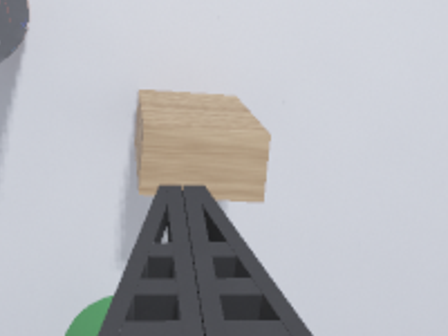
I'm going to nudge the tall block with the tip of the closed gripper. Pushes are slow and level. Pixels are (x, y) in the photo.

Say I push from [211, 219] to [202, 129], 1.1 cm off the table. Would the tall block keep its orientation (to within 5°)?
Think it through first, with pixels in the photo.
In the photo, it goes mostly up.
The center of mass is at [193, 139]. Projected to the push's height, it's at [187, 124].
The push's line passes right of the center of mass.
Pushing up, right of the center of mass, turns it counterclockwise.
Answer: No
